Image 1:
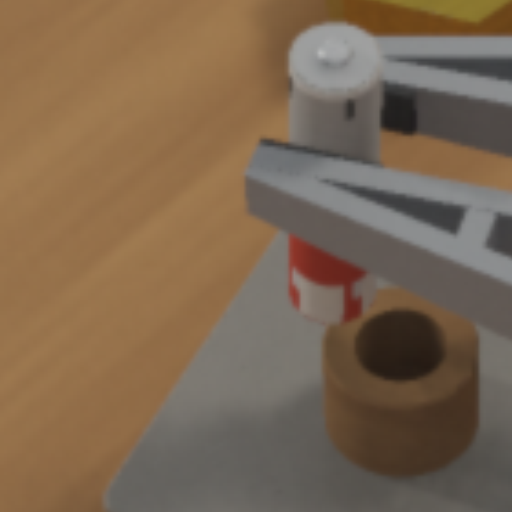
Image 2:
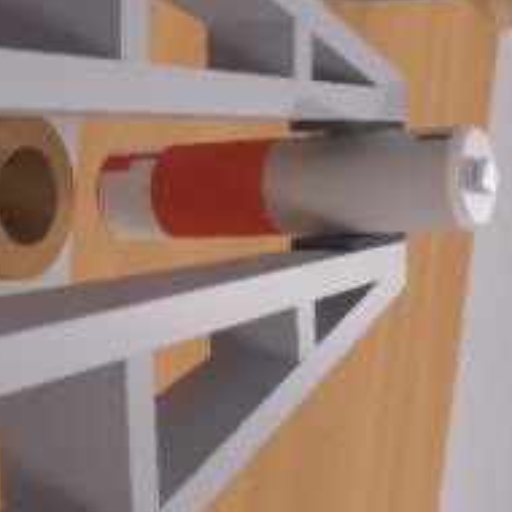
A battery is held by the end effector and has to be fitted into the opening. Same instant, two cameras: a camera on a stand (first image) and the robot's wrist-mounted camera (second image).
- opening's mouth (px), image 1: [400, 345]
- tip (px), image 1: [332, 290]
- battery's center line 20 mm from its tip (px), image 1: [333, 188]
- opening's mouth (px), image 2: [27, 196]
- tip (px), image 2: [121, 194]
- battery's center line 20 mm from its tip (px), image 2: [270, 187]
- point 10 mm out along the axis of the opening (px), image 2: [99, 197]
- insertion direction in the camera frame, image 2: [-0.94, 0.00, 0.34]
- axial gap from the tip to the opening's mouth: 7.2 mm
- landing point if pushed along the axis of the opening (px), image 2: [72, 193]
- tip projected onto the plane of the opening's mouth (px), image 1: [334, 328]
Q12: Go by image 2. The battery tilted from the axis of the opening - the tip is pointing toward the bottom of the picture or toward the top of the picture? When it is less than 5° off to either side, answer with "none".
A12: none
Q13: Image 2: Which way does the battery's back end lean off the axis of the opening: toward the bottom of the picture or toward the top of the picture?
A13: up
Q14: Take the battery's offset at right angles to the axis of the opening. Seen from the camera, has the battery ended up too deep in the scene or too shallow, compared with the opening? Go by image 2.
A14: Too deep
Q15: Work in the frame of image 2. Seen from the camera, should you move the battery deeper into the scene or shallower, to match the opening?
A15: Shallower
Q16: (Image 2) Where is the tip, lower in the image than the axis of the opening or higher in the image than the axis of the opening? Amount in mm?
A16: 0.4 mm higher
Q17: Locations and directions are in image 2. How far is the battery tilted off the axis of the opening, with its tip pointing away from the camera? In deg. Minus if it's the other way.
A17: 3
